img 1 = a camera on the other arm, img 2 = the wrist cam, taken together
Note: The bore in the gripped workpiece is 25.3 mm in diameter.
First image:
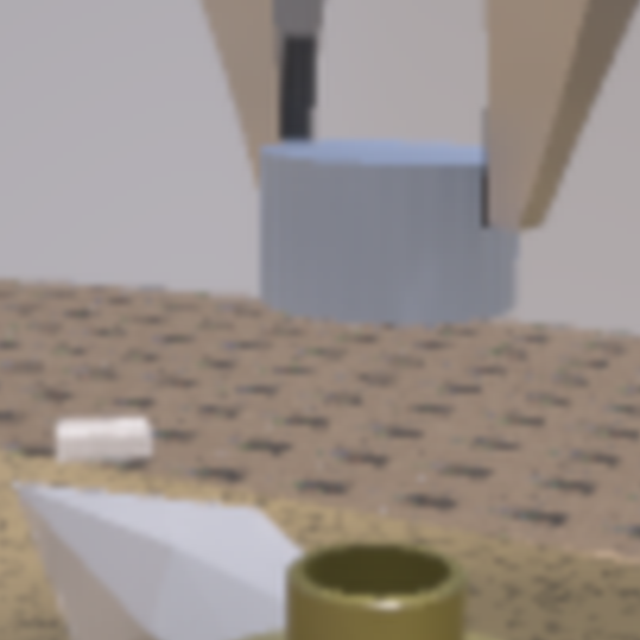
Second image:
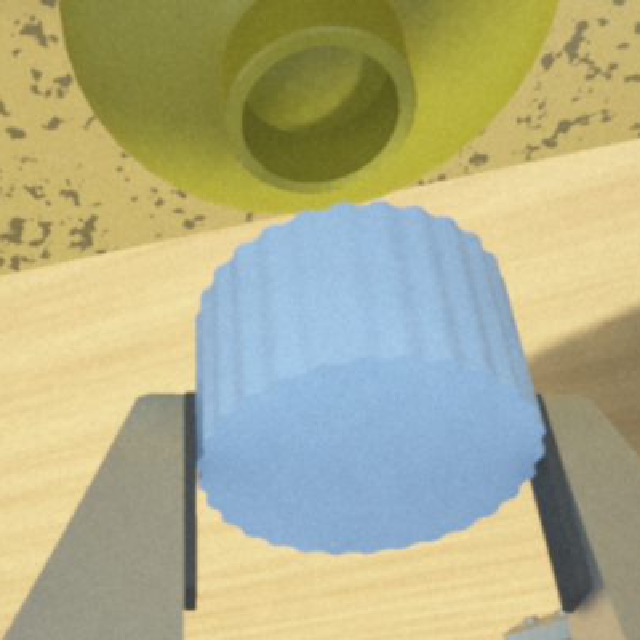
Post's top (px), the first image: x=376, y=569
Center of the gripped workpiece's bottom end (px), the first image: x=387, y=299
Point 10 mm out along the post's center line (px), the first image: x=378, y=495
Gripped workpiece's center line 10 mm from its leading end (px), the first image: x=390, y=219
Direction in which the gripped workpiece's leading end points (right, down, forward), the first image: [-0.04, 0.90, 0.43]
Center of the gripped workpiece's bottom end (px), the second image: x=347, y=323
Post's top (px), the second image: x=319, y=119
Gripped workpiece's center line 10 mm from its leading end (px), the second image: x=357, y=399
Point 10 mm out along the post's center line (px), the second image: x=326, y=171
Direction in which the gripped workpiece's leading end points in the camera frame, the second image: [0.01, -0.82, 0.57]
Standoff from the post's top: 35 mm
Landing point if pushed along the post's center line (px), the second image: x=320, y=114
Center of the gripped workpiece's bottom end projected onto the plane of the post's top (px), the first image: x=380, y=568
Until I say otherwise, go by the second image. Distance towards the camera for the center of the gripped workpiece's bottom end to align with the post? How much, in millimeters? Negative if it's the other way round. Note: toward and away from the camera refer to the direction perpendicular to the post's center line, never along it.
-1
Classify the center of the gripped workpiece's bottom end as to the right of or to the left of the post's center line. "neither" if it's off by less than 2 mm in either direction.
neither
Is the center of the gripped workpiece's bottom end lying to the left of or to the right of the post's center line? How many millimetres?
0 mm
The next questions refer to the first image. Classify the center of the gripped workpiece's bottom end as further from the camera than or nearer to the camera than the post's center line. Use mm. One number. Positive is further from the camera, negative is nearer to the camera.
0
